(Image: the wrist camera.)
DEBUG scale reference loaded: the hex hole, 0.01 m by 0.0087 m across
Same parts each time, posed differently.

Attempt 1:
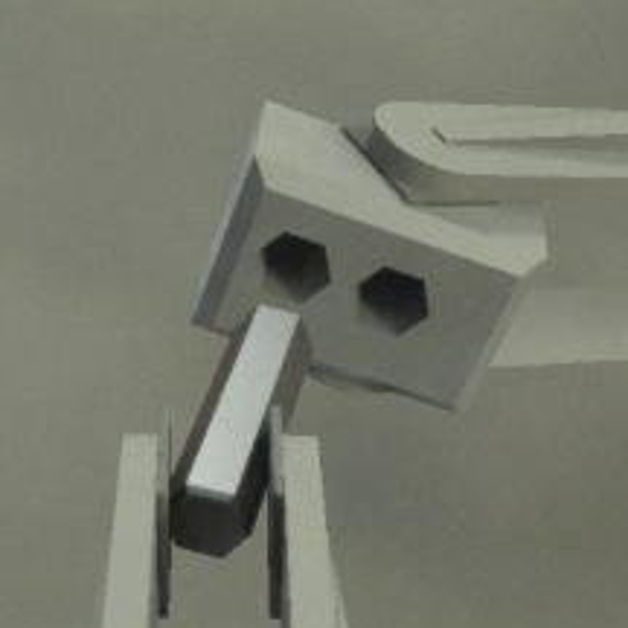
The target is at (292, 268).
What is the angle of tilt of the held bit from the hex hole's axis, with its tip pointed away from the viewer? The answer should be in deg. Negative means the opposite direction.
0

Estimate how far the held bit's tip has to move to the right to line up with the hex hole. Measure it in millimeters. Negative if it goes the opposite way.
0.9

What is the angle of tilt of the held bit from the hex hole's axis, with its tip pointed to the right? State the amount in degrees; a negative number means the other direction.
7

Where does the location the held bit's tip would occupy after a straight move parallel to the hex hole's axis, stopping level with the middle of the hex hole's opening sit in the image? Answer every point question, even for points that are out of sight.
(281, 287)

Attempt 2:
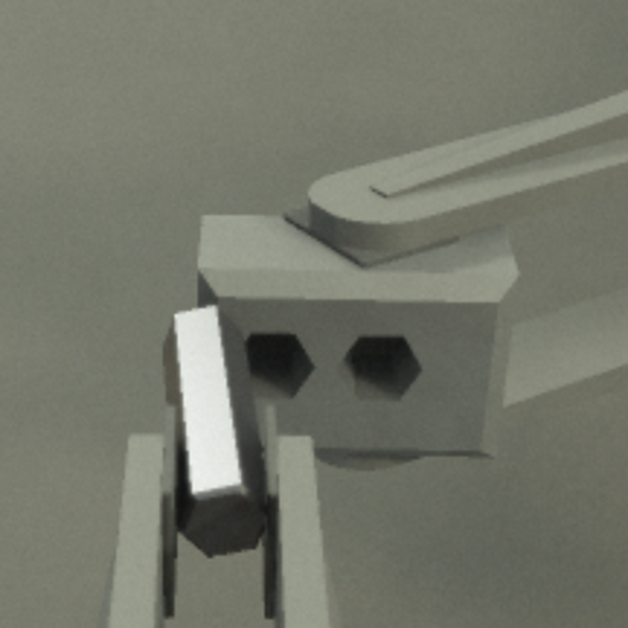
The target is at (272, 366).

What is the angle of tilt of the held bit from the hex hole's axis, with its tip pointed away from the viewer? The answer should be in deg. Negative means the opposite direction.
-2

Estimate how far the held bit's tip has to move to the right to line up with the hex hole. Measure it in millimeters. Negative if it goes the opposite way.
8.2

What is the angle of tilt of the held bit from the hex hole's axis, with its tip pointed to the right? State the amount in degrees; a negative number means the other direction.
-6

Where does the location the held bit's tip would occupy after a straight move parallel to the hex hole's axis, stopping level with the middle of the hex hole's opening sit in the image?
(202, 332)

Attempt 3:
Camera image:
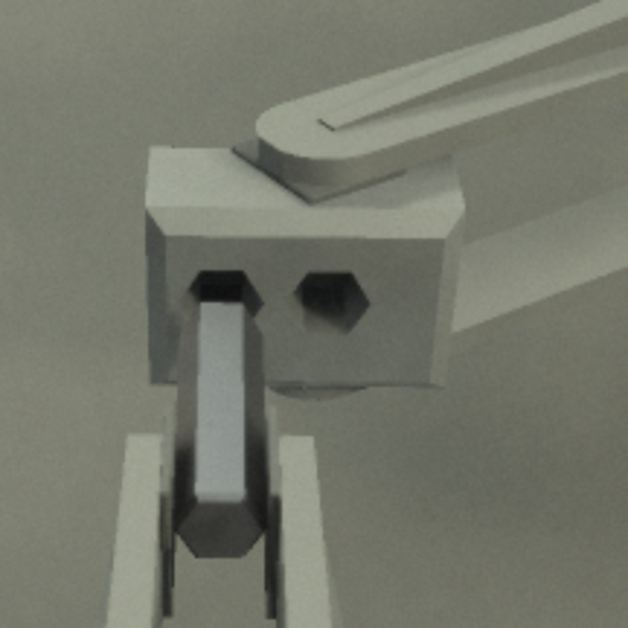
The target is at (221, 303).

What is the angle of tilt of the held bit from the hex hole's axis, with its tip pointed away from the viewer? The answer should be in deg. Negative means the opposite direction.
0

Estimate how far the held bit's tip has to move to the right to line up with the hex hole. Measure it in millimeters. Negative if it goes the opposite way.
0.0

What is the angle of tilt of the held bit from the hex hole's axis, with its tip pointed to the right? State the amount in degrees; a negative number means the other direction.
0

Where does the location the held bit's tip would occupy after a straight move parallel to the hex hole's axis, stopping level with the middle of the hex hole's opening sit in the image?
(221, 303)

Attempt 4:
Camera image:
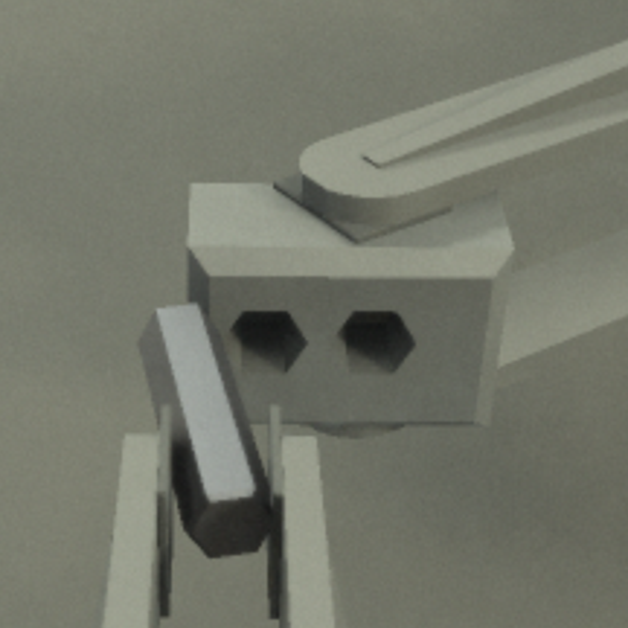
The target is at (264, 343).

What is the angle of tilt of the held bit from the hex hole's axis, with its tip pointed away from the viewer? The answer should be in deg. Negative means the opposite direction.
1

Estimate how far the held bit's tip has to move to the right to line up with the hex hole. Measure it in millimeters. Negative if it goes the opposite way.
9.9

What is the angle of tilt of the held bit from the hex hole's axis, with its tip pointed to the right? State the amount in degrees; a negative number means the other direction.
-10

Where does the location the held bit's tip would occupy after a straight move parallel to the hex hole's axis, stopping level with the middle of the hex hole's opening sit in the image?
(178, 330)

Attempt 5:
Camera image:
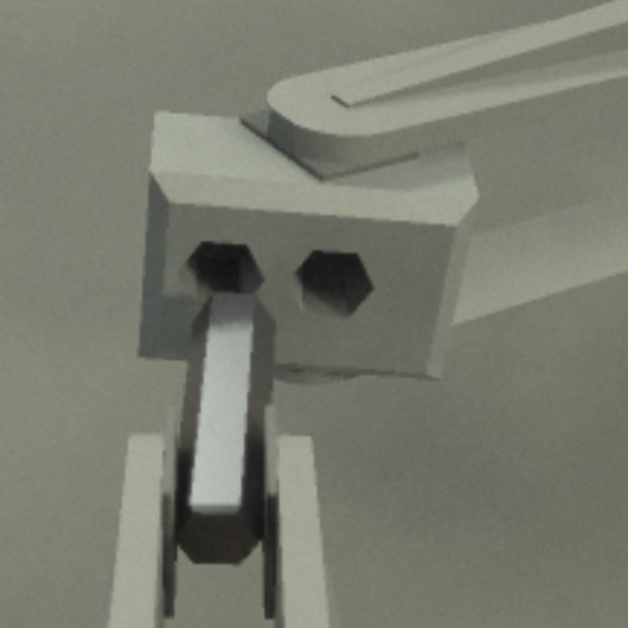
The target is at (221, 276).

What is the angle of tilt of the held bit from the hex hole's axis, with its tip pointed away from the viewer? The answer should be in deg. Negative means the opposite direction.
-5

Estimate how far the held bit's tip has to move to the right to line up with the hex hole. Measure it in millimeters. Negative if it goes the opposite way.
-1.5

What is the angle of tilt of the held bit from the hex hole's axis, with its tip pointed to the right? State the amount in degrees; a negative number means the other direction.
3

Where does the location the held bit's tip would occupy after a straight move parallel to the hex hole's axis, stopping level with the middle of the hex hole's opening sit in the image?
(234, 305)

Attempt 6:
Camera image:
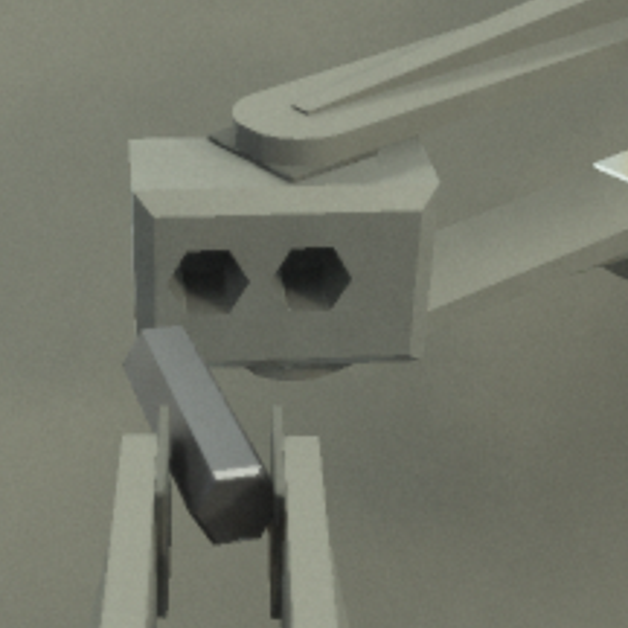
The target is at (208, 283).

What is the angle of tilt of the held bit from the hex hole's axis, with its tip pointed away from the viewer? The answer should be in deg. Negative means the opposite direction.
5

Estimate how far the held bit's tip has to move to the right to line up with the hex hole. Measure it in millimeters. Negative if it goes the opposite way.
6.5

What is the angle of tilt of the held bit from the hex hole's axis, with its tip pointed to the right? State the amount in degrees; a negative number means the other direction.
-10

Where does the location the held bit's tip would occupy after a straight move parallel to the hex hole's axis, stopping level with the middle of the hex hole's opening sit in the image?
(156, 306)

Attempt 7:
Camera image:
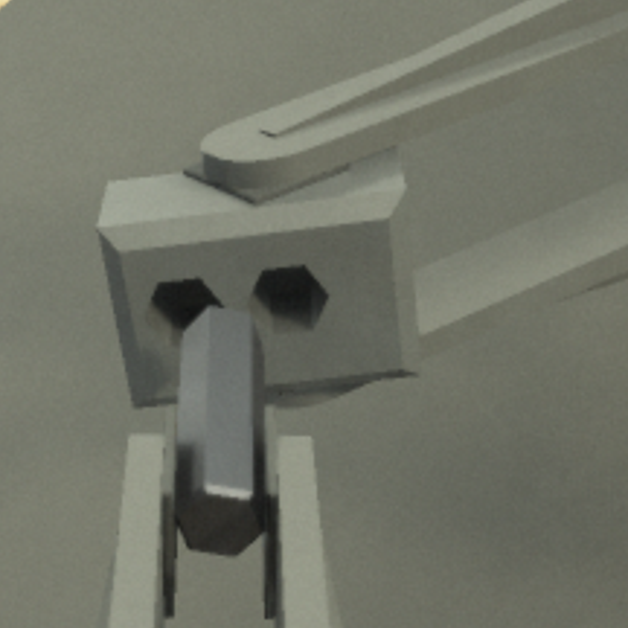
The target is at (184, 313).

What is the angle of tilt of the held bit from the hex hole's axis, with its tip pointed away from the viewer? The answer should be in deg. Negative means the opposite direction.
-4

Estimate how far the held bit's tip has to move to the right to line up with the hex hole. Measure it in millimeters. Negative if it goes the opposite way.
-4.7

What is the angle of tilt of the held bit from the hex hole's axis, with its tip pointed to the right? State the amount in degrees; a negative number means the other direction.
-1

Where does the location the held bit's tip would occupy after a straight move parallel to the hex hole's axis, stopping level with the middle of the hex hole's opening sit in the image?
(224, 302)

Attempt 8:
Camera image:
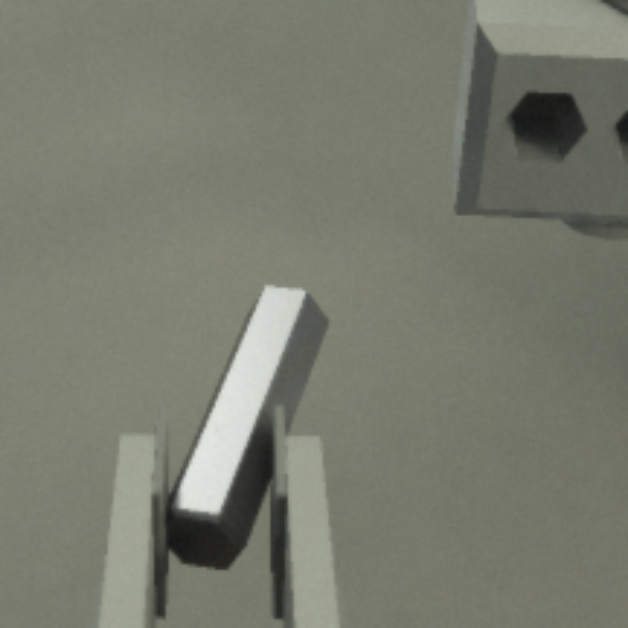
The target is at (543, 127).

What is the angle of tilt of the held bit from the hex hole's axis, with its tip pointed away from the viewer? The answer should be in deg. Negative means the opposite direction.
-5

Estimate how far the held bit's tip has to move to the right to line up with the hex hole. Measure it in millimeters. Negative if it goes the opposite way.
28.7

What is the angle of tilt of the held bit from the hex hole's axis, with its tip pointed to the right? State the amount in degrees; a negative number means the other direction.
12

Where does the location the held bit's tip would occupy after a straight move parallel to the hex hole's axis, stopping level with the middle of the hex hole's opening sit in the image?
(299, 218)
